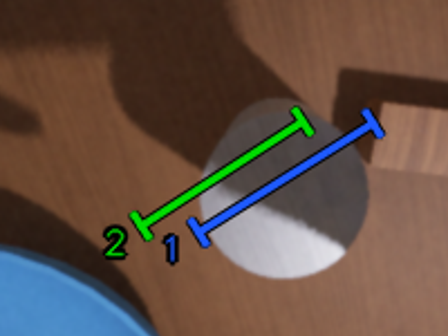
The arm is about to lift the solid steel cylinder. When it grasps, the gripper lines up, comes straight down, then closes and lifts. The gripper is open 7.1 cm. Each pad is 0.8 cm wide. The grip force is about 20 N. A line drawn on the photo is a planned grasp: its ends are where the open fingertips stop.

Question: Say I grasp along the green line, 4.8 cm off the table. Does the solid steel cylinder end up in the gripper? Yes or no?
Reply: No
